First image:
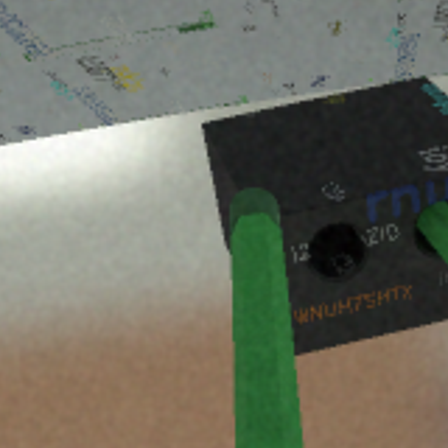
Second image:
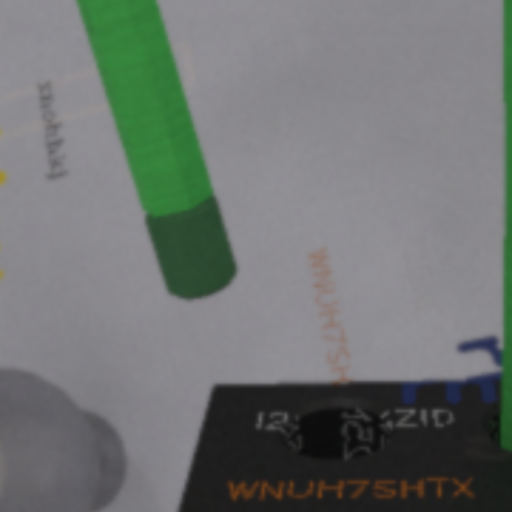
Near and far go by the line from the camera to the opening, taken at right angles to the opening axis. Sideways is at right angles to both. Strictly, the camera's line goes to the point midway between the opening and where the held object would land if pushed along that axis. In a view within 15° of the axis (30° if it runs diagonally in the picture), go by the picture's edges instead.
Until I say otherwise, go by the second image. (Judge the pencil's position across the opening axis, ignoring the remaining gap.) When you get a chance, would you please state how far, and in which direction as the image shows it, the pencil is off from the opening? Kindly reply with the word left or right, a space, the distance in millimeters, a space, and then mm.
left 15.1 mm

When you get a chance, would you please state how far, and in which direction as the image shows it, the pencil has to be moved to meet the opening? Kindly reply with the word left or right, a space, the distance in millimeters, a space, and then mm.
right 15.1 mm

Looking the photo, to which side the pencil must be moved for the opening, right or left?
Right

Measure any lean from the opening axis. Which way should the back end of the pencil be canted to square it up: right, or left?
It should be canted right.

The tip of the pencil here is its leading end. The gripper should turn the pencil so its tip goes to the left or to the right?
So the tip goes to the left.

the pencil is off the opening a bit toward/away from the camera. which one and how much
away, 21.7 mm

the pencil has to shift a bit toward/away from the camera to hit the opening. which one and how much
toward, 21.7 mm
